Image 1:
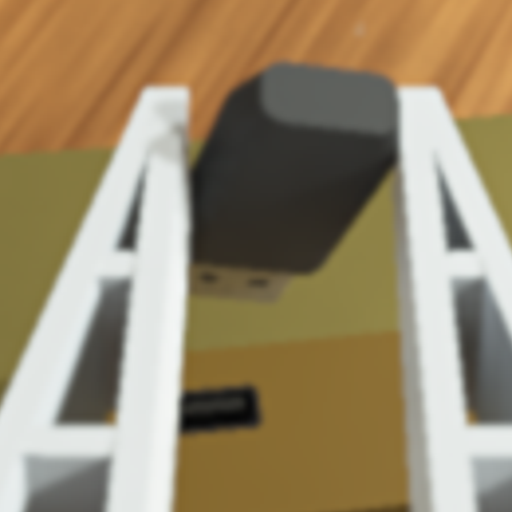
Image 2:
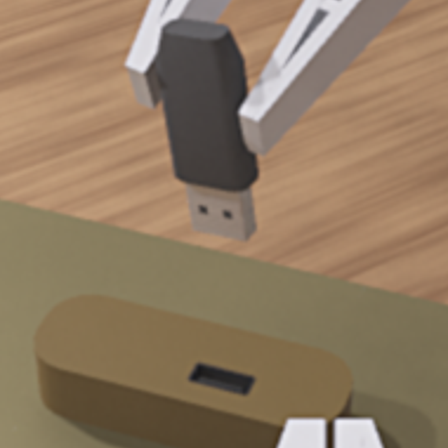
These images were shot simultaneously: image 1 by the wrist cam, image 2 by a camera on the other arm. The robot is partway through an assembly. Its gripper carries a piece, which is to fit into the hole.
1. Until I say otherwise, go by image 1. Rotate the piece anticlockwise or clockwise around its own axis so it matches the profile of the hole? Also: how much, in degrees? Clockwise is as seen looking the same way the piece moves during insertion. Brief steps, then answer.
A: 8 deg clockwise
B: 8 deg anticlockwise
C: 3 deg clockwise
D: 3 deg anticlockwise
Across its tip, its midline runs from [166, 274] to [276, 285]
Matched to the hole, that would run from [166, 282] to [275, 278]
So it's rolled about 8° clockwise
Final answer: B

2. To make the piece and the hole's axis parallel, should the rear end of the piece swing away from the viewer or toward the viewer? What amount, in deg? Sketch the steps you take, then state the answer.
Tip at [221, 280]
30 mm back along its center line: [293, 161]
If it were straight, that would be at [245, 146]
The difference has a component of 4.3 px toward the viewer
At about 9.42 px/mm, that's 4.3 / 9.42 = 0.5 mm
Its rear end leans asin(0.5 / 30) = 1° that way, so its tip points away from the viewer
Final answer: 1 deg away

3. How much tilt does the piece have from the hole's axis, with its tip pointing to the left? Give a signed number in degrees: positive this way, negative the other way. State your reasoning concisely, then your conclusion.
Tip at [221, 280]
30 mm back along its center line: [293, 161]
If it were straight, that would be at [245, 146]
The difference has a component of 50.1 px to the right
At about 10.82 px/mm, that's 50.1 / 10.82 = 4.6 mm
Its rear end leans asin(4.6 / 30) = 9° that way, so its tip points to the left
Final answer: 9
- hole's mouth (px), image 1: [207, 410]
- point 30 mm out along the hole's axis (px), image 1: [225, 318]
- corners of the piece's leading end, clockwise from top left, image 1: [167, 255], [276, 266], [275, 305], [165, 294]
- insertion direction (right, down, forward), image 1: [-0.11, 0.60, 0.79]
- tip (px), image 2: [224, 230]
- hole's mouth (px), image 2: [221, 378]
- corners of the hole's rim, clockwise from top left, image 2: [198, 364], [253, 378], [245, 394], [189, 379]
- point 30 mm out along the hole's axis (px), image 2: [220, 270]
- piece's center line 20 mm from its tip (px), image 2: [211, 140]
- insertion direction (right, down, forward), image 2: [-0.03, 0.77, 0.64]
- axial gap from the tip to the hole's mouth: 40.5 mm
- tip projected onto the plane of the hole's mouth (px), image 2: [226, 380]
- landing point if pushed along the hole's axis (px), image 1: [198, 410]

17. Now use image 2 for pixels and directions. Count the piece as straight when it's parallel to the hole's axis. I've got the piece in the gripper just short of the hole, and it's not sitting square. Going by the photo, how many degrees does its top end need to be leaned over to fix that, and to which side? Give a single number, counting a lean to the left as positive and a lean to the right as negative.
-6°

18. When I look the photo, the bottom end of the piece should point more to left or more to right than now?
left

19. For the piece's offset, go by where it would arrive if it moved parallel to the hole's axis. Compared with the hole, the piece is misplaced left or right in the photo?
Right

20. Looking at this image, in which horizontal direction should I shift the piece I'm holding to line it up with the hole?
To the left.
